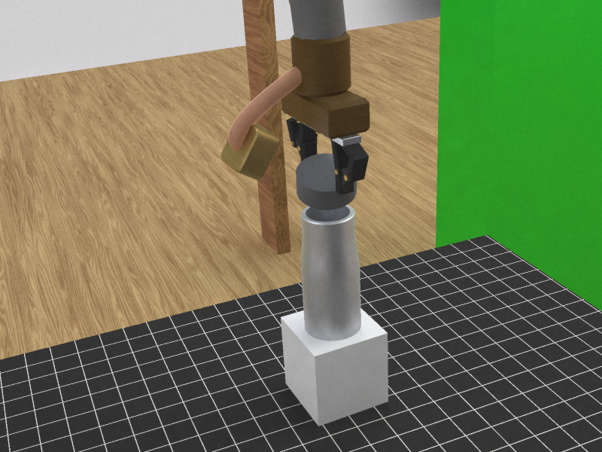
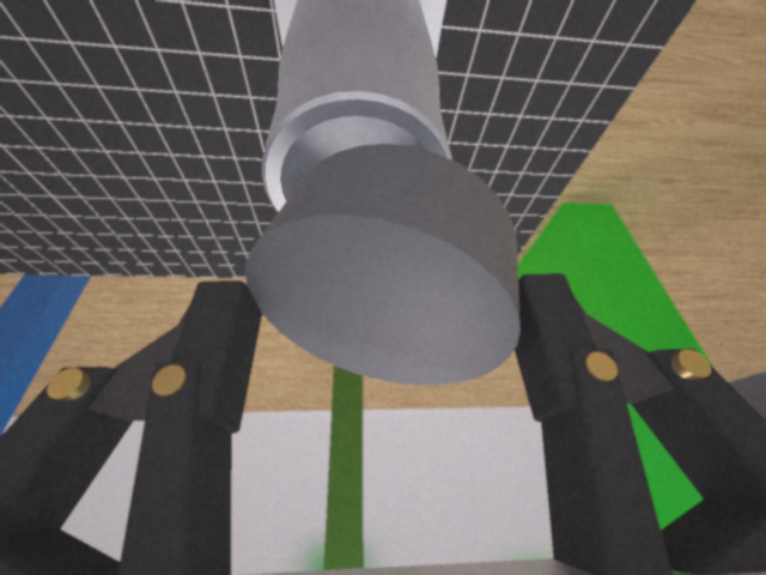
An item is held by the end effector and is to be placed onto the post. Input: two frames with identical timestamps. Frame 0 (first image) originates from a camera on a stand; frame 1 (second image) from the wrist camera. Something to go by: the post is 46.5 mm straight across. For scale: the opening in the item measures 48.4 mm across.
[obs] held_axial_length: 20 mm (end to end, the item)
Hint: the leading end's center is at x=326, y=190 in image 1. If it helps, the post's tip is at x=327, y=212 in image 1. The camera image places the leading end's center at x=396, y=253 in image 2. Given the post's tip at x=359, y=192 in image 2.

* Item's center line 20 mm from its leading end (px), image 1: x=326, y=172
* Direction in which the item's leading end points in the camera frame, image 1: [0.02, 0.74, 0.67]
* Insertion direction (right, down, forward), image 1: [0.06, 0.90, 0.43]
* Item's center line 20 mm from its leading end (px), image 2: x=374, y=324
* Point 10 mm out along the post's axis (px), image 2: x=359, y=221
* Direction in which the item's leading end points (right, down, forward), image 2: [0.23, -0.75, 0.61]
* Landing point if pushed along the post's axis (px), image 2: x=392, y=204
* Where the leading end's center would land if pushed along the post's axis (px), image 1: x=327, y=207
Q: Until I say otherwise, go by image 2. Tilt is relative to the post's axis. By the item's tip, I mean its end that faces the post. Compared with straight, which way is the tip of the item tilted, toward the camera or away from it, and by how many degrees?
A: Away from the camera, 6°
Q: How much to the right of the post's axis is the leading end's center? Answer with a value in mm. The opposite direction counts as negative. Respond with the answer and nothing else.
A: 8.2
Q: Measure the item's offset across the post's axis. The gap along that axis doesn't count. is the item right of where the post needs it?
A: yes
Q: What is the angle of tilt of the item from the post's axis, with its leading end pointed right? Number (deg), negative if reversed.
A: 16
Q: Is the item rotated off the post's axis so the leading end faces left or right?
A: Right
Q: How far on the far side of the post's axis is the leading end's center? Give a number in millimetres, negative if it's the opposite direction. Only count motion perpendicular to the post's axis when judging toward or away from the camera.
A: 4.2
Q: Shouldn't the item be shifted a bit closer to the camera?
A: Yes
